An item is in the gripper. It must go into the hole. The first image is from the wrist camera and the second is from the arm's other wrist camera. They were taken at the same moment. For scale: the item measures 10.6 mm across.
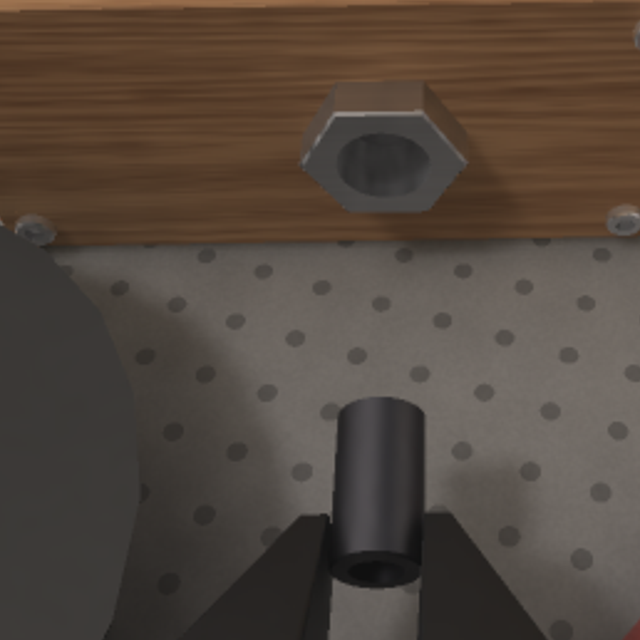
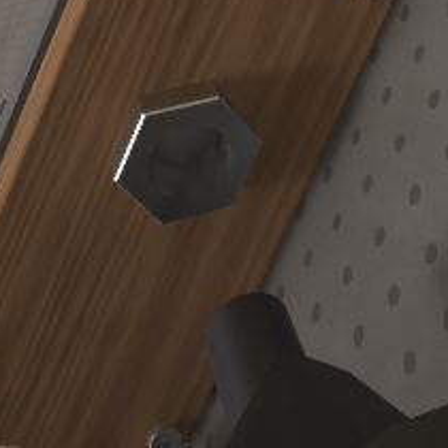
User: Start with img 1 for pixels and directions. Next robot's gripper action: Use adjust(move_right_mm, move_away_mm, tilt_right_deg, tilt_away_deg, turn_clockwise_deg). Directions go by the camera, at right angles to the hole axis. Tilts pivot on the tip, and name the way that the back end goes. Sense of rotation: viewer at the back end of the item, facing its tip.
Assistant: adjust(-1.1, 0.8, 0, 0, 0)
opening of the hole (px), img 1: (383, 166)
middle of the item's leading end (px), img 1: (381, 418)
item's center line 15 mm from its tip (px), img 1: (377, 537)
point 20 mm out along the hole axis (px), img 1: (378, 277)
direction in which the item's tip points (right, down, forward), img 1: [-0.02, -0.80, 0.60]
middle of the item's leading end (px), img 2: (247, 329)
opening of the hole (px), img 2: (190, 162)
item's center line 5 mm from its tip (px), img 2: (257, 358)
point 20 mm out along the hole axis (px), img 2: (214, 234)
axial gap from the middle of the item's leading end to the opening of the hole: 41.8 mm
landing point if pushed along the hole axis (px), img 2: (189, 155)
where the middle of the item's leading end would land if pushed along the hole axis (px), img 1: (391, 162)
